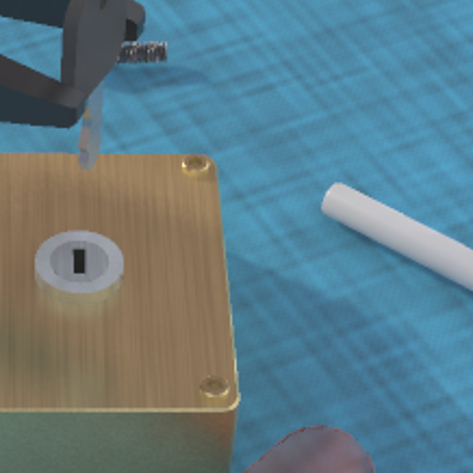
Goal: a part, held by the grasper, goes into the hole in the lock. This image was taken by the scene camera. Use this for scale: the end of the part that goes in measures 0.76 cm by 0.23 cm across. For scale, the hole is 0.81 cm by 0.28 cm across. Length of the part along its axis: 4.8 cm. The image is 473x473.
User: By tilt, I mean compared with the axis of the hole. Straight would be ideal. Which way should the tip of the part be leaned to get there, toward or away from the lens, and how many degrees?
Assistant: Away from the lens, 6°

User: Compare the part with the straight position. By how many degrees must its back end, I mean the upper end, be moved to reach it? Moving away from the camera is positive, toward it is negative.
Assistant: -6°

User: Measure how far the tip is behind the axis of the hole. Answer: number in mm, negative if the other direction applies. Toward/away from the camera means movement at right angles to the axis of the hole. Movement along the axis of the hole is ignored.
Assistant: 0

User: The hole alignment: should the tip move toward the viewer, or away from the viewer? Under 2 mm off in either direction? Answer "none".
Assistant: none

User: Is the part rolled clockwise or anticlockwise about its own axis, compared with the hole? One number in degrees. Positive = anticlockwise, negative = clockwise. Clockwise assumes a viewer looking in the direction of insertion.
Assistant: -26

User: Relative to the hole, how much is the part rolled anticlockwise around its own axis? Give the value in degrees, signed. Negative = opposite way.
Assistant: -26
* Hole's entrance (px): [79, 261]
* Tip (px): [87, 166]
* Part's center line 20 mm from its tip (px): [91, 91]
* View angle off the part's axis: 53°
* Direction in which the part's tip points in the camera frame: [-0.06, 0.79, 0.62]

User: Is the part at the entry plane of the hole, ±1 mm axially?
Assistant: No
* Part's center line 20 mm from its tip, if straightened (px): [90, 97]
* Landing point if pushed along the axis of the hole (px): [83, 261]
